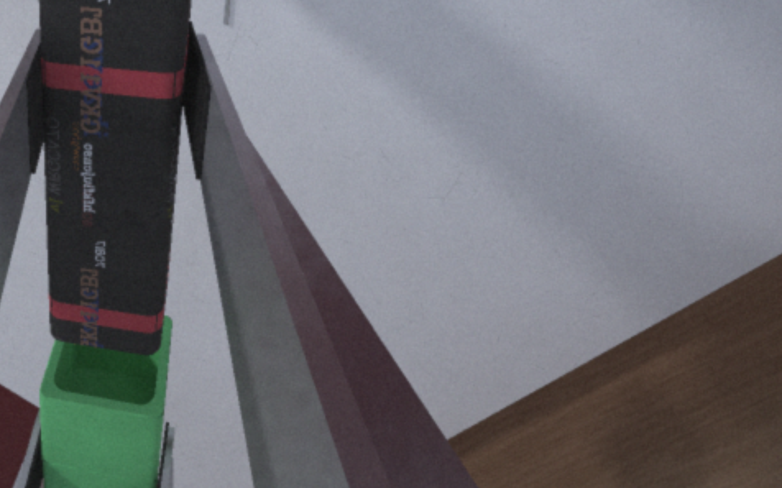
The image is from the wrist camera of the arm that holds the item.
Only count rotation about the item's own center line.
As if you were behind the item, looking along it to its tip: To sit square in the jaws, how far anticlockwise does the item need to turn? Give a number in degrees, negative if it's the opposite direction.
8
